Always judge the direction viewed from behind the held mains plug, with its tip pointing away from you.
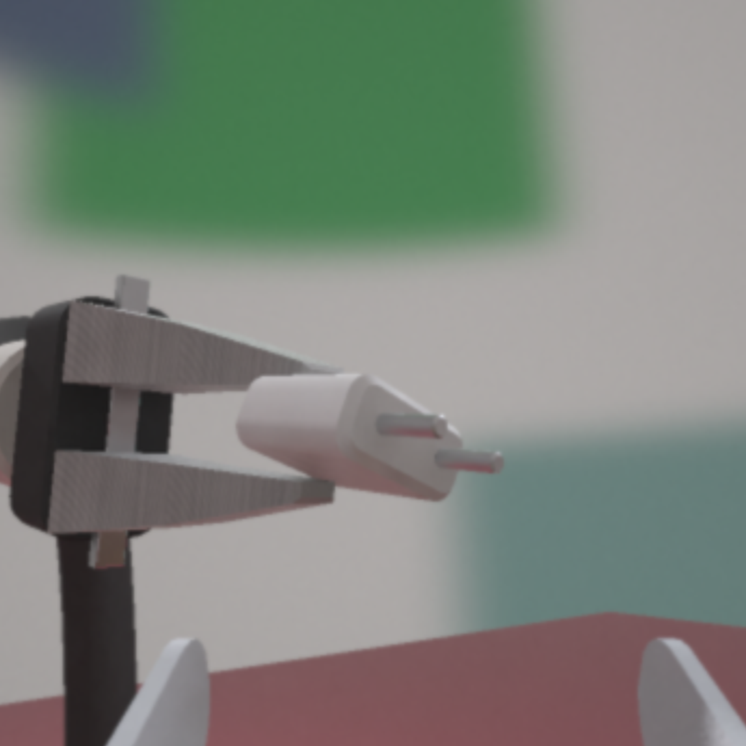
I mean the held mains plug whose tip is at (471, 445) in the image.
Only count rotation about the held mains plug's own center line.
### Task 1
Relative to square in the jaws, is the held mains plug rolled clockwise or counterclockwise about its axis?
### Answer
Counterclockwise

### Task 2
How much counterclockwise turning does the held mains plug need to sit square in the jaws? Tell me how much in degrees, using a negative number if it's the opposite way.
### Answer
-18
